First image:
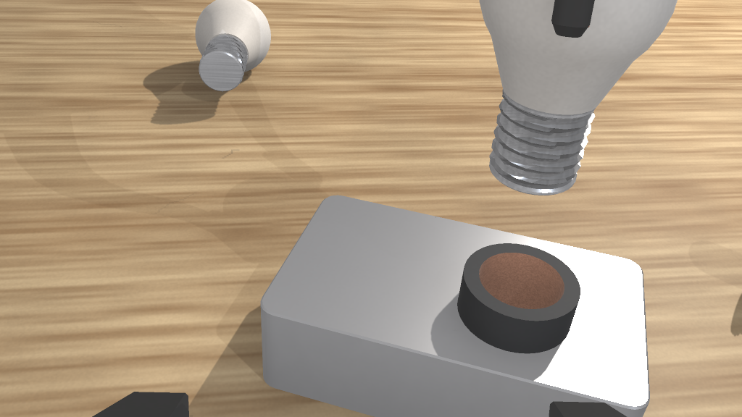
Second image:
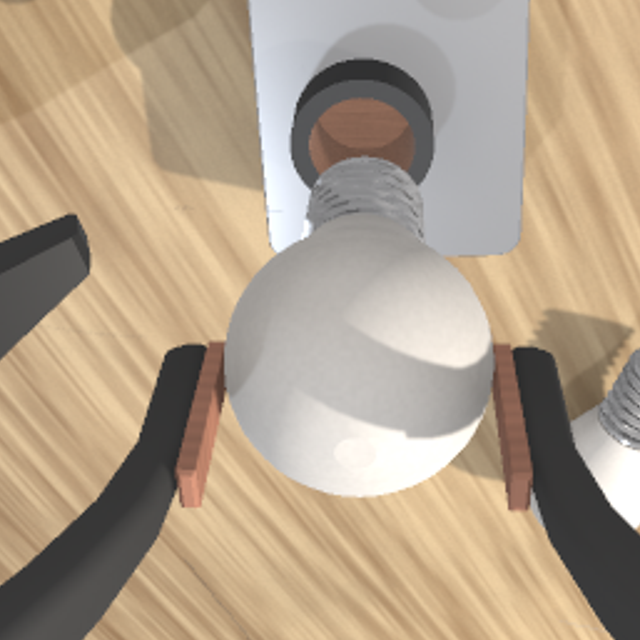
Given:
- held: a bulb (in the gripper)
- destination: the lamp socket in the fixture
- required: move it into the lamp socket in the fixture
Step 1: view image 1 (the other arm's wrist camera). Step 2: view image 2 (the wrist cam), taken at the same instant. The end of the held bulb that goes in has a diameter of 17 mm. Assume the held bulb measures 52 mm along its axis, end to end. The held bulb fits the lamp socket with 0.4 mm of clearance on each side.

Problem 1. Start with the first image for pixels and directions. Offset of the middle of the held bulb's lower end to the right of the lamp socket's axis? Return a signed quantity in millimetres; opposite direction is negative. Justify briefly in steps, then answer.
Leading end at (531,172), lamp socket at (521,279)
Gap along the axis ≈ 25.2 mm
Pushed straight in, it lands at (507,272)
Its miss has a component of 14.9 px left
Scale that way ≈ 4.86 px/mm
Offset = 14.9 / 4.86 = 3.1 mm
Final answer: -3.1
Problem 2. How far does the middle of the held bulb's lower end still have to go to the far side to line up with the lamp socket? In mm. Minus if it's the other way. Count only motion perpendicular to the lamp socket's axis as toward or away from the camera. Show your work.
The first image: leading end at (531,172), lamp socket at (521,279)
The second image: leading end at (365,205), lamp socket at (362,146)
Let g be the gap along the axis, d the offset away from the first image's camera, and s the offset to the right in the first image
s ≈ -3.1 mm
In the first image it looks 20.2 mm out along the axis: 0.78 g + 0.63 d + 0.01 s = 20.2
In the second image it looks 1.0 mm across the axis (right is positive): 1.0 d + 0.05 s = 1.0
Solving: g = 25.0 mm, d = 1.2 mm
Final answer: -1.2
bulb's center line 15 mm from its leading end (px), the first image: (548,102)
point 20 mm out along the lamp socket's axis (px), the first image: (541,201)
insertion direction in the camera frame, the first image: [-0.06, 0.82, 0.57]
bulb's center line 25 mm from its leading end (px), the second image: (361,305)
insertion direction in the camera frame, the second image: [0.00, -0.48, 0.88]
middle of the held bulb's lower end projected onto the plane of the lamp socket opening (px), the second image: (368,130)
